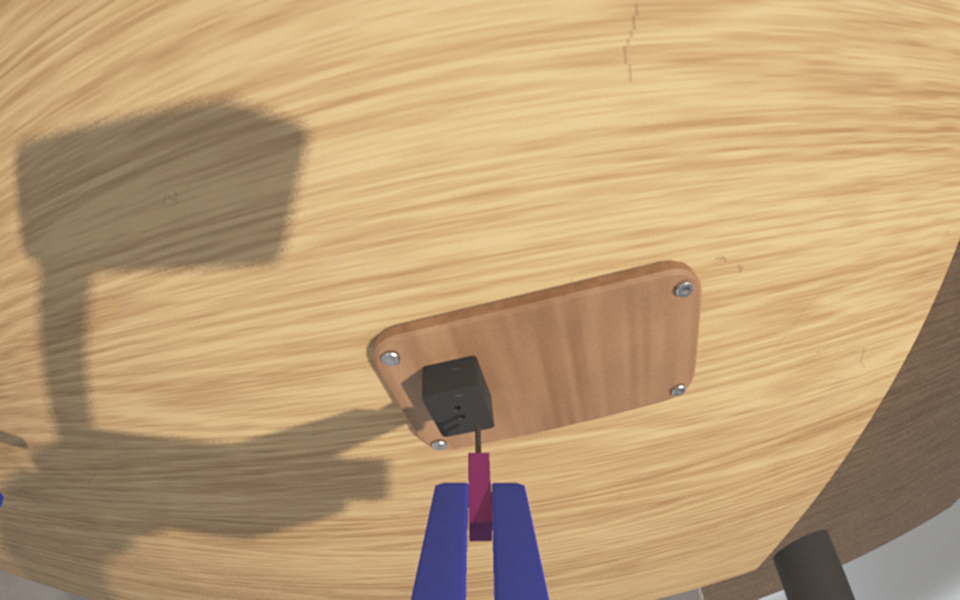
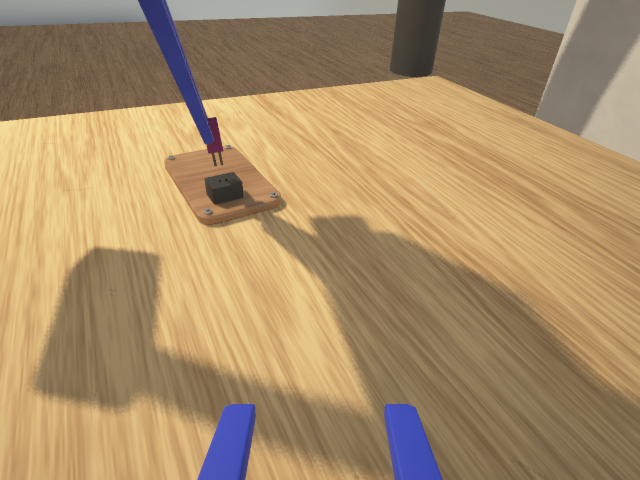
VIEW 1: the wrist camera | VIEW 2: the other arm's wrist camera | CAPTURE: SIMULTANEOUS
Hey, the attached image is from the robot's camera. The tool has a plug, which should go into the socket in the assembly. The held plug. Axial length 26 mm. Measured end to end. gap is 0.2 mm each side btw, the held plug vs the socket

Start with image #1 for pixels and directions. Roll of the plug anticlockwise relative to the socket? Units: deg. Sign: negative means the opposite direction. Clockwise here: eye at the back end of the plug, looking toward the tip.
-15
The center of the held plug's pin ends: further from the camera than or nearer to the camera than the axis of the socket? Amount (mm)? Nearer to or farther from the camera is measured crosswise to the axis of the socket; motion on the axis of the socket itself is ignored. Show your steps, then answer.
Image #1: tip at [477, 433], socket at [459, 413]
Image #2: tip at [218, 165], socket at [223, 180]
Let g be the gap along the axis, d the offset away from image #1's camera, and s the offset to the right in image #1
s ≈ 4.0 mm
In image #1 it looks 4.9 mm out along the axis: 0.79 g + 0.62 d - 0.01 s = 4.9
In image #2 it looks -1.5 mm across the axis (right is positive): 1.0 d - 0.07 s = -1.5
Solving: g = 7.2 mm, d = -1.2 mm
Answer: 1.2 mm nearer
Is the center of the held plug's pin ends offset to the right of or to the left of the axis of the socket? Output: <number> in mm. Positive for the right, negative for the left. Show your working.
Tip at [477, 433], socket at [459, 413]
Gap along the axis ≈ 7.3 mm
Pushed straight in, it lands at [475, 408]
Its miss has a component of 16.7 px to the right
Scale that way ≈ 4.16 px/mm
Offset = 16.7 / 4.16 = 4.0 mm
Answer: 4.0
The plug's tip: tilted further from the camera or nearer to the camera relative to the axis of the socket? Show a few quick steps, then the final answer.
Tip at [477, 433]
20 mm back along its center line: [479, 506]
If it were straight, that would be at [483, 510]
The difference has a component of 4.2 px nearer to the camera
At about 2.15 px/mm, that's 4.2 / 2.15 = 2.0 mm
Its back end leans asin(2.0 / 20) = 6° that way, so its tip points further from the camera
Answer: further
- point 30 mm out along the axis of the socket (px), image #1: [465, 525]
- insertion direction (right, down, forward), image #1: [-0.06, -0.62, 0.78]
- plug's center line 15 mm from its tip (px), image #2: [213, 140]
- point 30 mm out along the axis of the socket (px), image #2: [217, 127]
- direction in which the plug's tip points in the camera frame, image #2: [0.04, 0.76, 0.65]
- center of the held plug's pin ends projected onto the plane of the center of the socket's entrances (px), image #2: [220, 177]
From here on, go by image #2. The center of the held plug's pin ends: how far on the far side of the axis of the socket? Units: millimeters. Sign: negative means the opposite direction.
3.9
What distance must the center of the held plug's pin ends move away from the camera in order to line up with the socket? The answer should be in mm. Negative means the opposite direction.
-3.9
